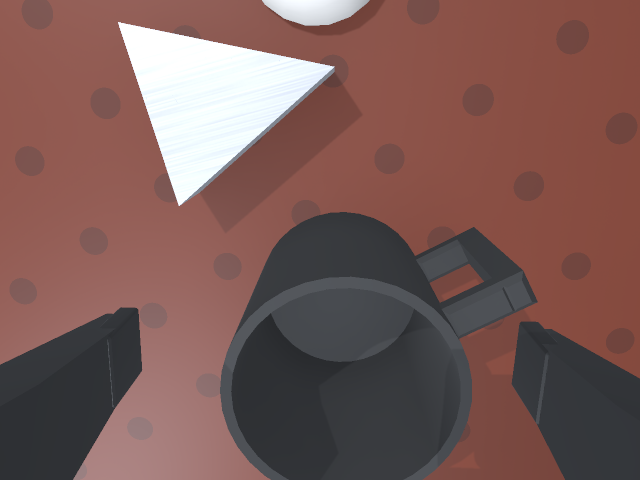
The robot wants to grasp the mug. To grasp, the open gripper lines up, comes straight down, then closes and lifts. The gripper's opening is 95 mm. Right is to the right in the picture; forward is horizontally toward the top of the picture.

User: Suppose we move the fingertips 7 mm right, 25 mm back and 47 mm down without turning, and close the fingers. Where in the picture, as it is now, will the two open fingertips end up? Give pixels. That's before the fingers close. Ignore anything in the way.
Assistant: [214, 348] and [485, 358]

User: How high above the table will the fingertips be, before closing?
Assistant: 70 mm

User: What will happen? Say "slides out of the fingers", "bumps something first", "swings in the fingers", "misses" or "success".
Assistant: success

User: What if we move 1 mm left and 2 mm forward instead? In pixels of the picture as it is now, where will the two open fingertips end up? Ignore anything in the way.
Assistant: [136, 334] and [511, 347]

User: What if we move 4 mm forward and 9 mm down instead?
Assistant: [151, 313] and [505, 325]

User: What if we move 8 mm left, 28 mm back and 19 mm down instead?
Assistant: [144, 397] and [459, 409]
